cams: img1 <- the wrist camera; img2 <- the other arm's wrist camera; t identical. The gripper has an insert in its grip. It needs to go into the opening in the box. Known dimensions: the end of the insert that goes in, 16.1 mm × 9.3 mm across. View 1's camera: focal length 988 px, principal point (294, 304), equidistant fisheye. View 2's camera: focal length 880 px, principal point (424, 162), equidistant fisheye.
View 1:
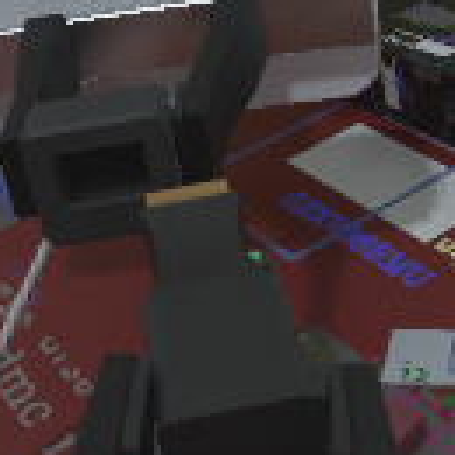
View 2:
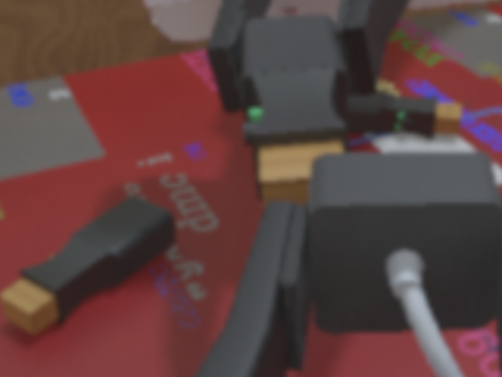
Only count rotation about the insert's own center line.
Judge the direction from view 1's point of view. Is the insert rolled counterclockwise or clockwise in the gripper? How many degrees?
9 degrees counterclockwise
